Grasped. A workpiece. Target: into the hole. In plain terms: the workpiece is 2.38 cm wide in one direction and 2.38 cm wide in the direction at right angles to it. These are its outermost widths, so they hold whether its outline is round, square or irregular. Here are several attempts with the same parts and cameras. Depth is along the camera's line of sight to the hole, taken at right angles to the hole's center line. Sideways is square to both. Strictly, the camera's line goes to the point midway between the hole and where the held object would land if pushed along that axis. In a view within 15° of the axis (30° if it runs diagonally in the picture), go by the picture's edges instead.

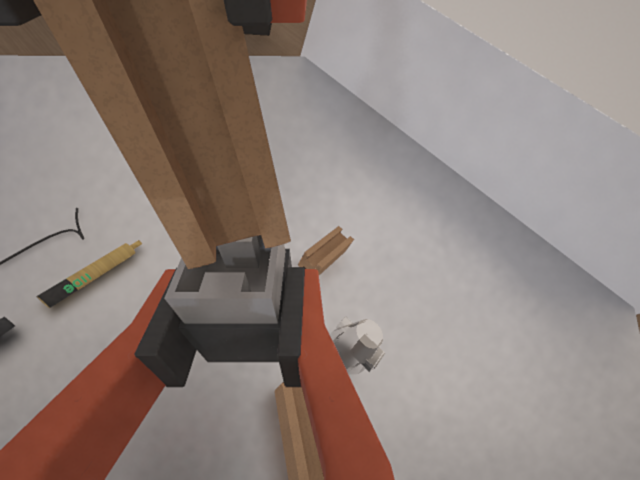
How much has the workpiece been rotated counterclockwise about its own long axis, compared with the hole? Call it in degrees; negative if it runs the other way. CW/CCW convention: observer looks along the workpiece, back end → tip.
17
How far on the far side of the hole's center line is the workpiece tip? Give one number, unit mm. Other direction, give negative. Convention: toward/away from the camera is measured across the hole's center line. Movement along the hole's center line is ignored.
-2.4
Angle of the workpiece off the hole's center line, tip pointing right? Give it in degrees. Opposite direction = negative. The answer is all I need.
2
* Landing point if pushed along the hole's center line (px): [247, 256]

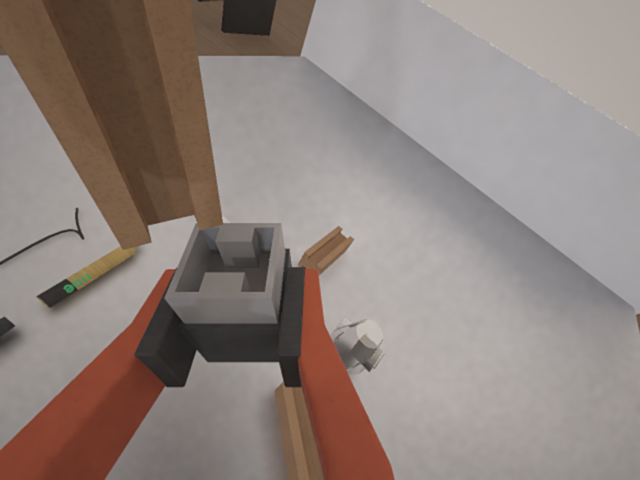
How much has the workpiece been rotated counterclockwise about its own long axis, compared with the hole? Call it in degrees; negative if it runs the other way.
29
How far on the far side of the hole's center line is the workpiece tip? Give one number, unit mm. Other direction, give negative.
14.7
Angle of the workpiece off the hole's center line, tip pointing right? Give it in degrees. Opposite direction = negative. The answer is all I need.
-7
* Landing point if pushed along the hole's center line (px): [183, 237]

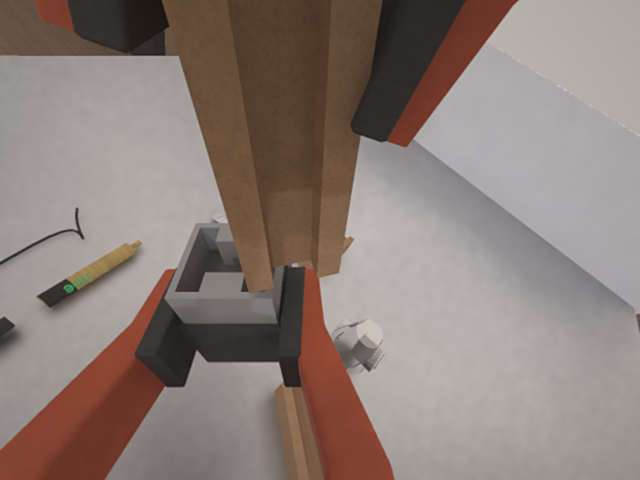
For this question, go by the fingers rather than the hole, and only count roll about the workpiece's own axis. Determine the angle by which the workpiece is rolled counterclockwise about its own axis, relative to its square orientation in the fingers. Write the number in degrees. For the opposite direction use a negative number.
17
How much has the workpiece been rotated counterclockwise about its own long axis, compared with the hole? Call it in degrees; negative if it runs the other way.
16
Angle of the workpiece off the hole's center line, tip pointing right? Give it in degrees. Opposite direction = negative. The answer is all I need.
-2
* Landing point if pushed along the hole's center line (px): [287, 256]

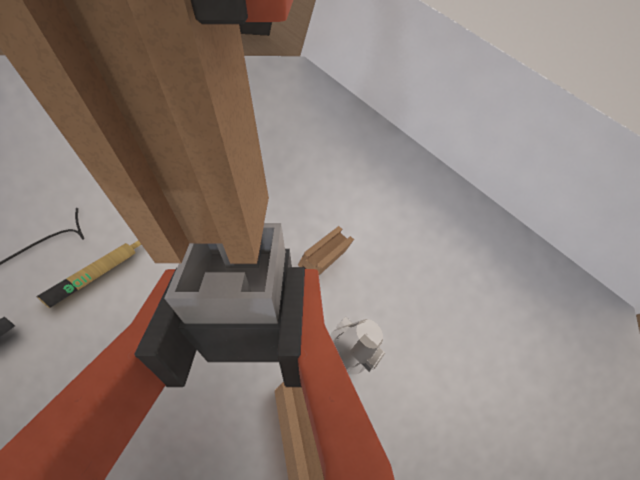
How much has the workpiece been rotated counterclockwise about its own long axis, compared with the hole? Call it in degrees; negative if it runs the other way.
0
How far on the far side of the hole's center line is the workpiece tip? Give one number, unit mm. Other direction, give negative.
0.0
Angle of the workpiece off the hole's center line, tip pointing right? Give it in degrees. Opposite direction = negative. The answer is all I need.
0
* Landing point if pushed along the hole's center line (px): [229, 256]

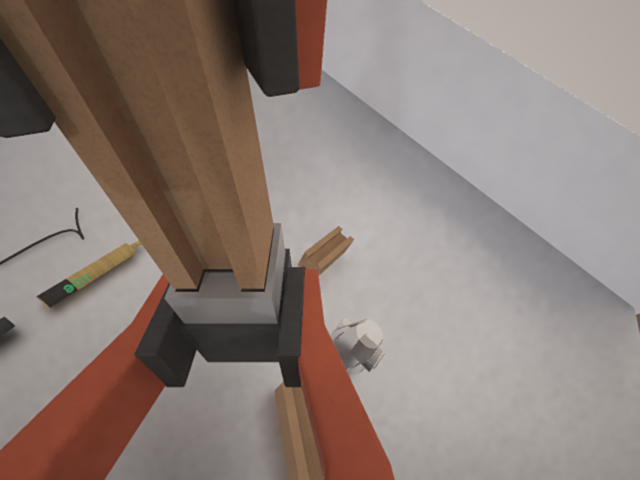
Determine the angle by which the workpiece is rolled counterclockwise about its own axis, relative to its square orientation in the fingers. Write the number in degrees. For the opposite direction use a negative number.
-22
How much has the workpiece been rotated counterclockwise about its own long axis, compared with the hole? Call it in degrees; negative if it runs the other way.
0
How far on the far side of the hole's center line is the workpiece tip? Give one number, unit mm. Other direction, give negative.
0.1
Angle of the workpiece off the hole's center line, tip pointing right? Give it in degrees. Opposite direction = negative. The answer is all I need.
0
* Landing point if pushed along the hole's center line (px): [229, 256]

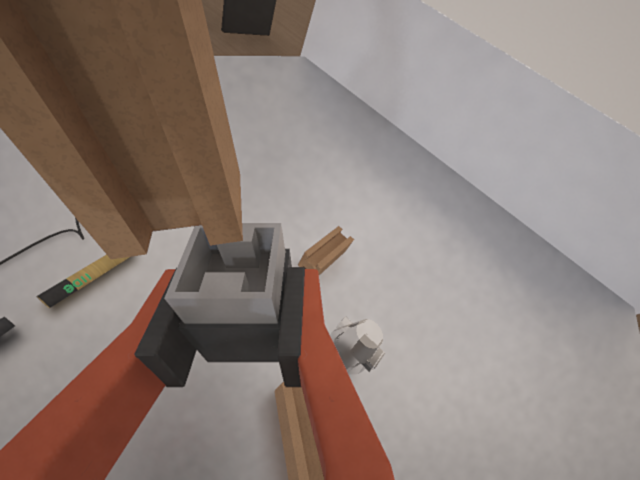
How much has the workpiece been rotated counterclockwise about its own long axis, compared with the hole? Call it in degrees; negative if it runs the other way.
12
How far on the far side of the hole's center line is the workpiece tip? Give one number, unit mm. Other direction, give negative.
-3.9
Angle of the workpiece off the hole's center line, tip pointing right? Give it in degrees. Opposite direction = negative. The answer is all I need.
-1
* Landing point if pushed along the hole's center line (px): [215, 272]

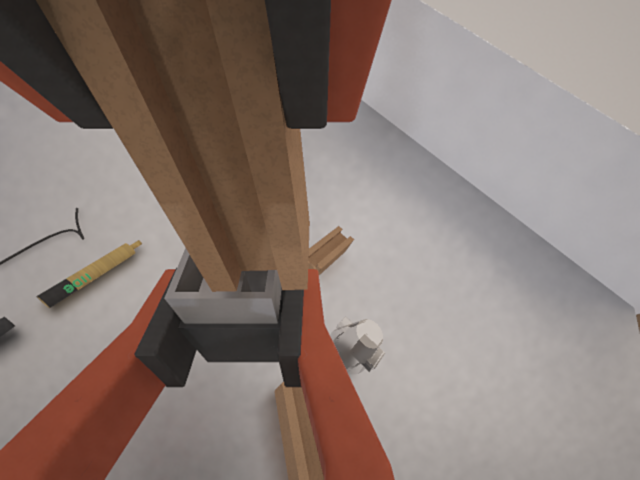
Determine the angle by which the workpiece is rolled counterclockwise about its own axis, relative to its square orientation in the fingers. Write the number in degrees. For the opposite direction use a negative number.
0
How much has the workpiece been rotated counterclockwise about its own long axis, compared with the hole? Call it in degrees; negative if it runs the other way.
0
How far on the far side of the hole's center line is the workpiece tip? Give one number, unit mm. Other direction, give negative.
-7.0
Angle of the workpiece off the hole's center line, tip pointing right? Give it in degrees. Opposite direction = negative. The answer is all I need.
2
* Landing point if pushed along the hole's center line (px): [268, 263]
